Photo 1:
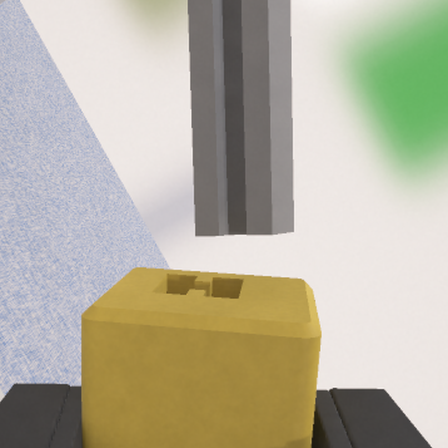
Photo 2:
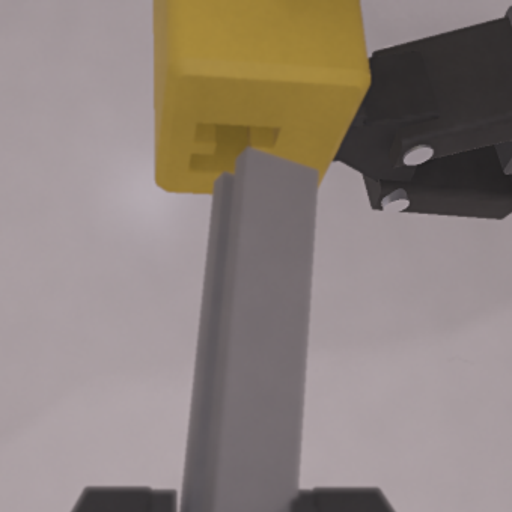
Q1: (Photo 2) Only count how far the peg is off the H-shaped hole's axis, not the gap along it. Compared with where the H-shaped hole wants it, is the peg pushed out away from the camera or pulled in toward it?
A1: Pulled in
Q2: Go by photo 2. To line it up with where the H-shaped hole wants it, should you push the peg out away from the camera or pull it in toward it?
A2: Push out
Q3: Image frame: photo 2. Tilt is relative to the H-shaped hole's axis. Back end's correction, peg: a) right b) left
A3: a
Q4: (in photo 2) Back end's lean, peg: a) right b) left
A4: b
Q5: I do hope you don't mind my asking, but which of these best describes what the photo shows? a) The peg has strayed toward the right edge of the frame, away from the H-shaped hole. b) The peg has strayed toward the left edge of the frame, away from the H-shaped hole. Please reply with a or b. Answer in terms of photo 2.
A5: a
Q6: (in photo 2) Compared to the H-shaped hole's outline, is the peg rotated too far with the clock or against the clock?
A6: with
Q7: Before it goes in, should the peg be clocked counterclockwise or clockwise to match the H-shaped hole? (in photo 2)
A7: counterclockwise
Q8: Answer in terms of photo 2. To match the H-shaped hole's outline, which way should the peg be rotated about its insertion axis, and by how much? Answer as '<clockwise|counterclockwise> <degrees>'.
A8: counterclockwise 16
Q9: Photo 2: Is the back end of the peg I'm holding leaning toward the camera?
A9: No.
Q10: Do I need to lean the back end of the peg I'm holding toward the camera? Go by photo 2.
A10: Yes.
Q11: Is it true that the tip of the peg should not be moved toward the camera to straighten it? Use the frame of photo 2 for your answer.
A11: Yes
